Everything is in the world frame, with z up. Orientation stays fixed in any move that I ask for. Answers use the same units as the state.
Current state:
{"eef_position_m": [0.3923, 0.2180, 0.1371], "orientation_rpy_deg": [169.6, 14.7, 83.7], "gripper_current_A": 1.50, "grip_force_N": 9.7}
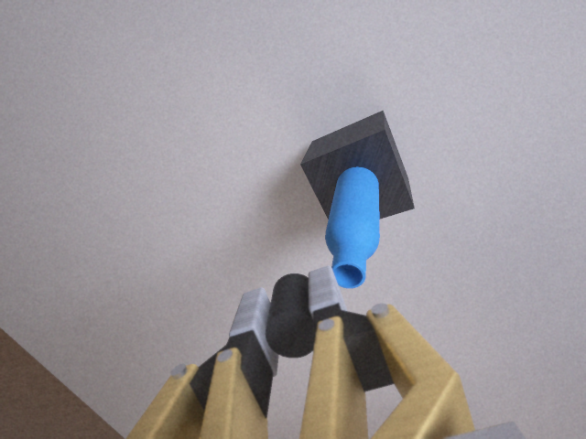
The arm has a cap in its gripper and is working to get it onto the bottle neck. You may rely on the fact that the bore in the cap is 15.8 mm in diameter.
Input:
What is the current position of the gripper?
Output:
[0.3923, 0.2180, 0.1371]
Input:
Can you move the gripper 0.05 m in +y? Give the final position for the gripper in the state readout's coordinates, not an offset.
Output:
[0.3923, 0.2680, 0.1371]
